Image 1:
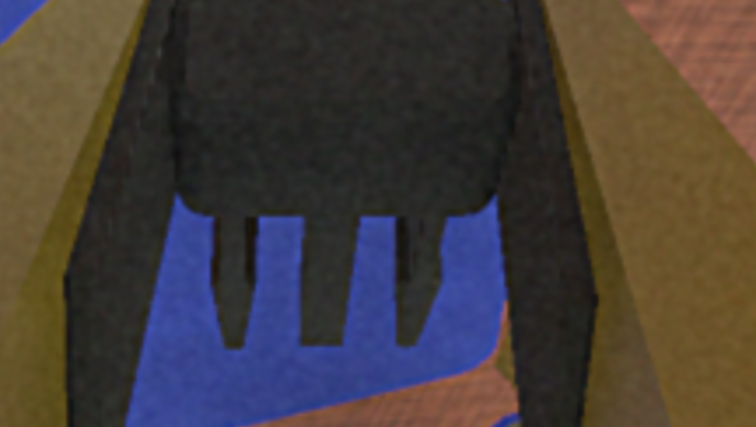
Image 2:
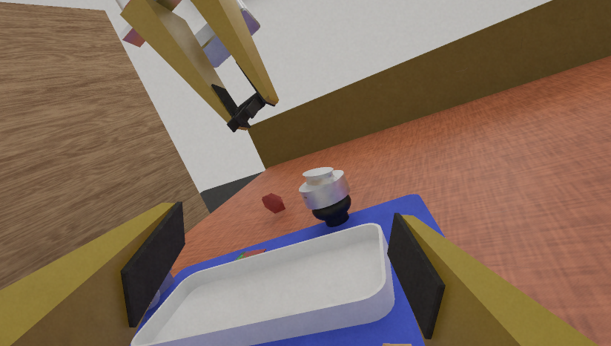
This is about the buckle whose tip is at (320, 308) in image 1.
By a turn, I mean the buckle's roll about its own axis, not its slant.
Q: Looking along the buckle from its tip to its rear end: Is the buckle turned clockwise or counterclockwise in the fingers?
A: clockwise

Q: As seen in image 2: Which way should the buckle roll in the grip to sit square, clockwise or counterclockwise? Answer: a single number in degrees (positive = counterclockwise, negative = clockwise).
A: 3.6

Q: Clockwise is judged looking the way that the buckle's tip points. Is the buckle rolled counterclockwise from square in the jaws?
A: yes

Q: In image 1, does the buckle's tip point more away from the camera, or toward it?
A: away
